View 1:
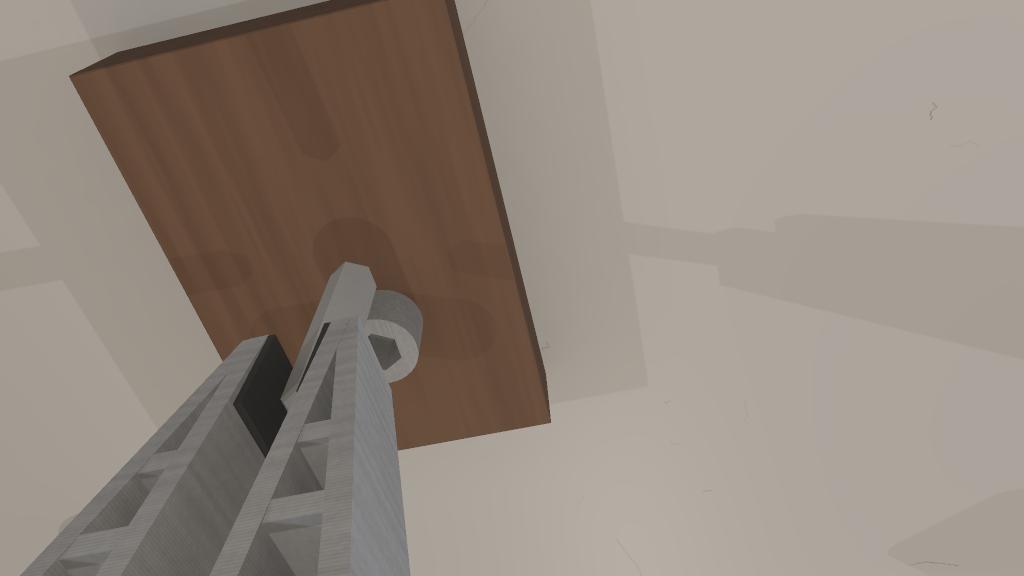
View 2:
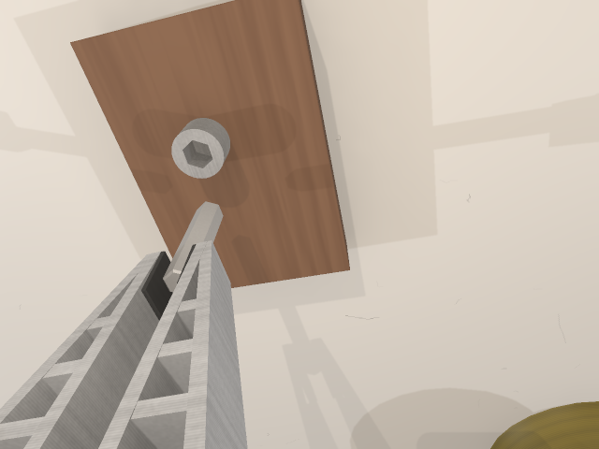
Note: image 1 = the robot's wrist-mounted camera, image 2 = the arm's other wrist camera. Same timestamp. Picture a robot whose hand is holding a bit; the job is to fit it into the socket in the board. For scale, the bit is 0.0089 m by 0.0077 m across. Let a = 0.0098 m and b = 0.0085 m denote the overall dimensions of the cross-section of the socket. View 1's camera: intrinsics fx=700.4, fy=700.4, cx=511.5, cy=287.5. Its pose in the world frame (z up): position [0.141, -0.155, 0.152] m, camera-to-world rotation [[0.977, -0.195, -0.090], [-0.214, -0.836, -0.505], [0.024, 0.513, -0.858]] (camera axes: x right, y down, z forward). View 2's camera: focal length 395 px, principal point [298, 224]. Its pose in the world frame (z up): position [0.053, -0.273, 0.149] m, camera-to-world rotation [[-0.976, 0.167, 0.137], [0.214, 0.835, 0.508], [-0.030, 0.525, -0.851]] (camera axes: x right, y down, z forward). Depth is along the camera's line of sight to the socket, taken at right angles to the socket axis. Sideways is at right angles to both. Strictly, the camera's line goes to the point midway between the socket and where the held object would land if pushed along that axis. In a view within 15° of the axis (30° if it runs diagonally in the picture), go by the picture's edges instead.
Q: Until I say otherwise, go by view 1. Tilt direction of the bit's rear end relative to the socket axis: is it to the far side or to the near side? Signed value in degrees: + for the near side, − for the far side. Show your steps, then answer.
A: Tip at [354, 279]
10 mm back along its center line: [344, 307]
If it were straight, that would be at [344, 307]
The difference has a component of 0.1 px to the far side
At about 4.6 px/mm, that's 0.1 / 4.6 = 0.0 mm
Its rear end leans asin(0.0 / 10) = 0° that way
So: 0
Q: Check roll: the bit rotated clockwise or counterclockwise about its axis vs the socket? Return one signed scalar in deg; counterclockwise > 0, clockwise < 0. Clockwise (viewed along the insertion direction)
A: 2
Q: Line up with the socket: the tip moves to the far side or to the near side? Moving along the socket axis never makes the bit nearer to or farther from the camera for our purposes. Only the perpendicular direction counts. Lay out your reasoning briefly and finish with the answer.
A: View 1: tip at [354, 279], socket at [378, 352]
View 2: tip at [210, 211], socket at [197, 154]
Let g be the gap along the axis, d the offset away from view 1's camera, and s the offset to the right in view 1
s ≈ -8.5 mm
In view 1 it looks -12.6 mm out along the axis: 0.6 g + 0.8 d + 0.04 s = -12.6
In view 2 it looks 13.7 mm out along the axis: 0.45 g - 0.85 d + 0.28 s = 13.7
Solving: g = 2.8 mm, d = -17.4 mm
So: far side
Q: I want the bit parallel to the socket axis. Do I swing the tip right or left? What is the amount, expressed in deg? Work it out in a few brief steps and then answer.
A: Tip at [354, 279]
10 mm back along its center line: [344, 307]
If it were straight, that would be at [344, 307]
The difference has a component of 0.2 px left
At about 5.68 px/mm, that's 0.2 / 5.68 = 0.0 mm
Its rear end leans asin(0.0 / 10) = 0° that way
So: 0 degrees
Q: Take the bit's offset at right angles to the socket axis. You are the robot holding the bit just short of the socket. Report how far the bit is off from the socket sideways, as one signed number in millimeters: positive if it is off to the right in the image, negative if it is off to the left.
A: -8.5 mm
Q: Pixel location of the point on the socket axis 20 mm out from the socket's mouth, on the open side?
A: [363, 416]
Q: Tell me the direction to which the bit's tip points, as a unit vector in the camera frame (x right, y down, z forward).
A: [-0.02, -0.51, 0.86]
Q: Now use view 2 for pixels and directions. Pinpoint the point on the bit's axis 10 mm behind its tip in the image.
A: [203, 227]
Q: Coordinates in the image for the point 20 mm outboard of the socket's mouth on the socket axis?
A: [179, 181]
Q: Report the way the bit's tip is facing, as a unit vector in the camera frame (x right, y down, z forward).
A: [0.03, -0.52, 0.85]
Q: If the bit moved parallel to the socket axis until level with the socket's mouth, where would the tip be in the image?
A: [212, 207]
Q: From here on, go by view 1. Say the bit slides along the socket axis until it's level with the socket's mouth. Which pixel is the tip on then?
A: [356, 272]
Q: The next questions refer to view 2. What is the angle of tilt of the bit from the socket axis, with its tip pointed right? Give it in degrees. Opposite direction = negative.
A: 0
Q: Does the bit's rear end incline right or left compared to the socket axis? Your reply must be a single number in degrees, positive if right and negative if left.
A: 0
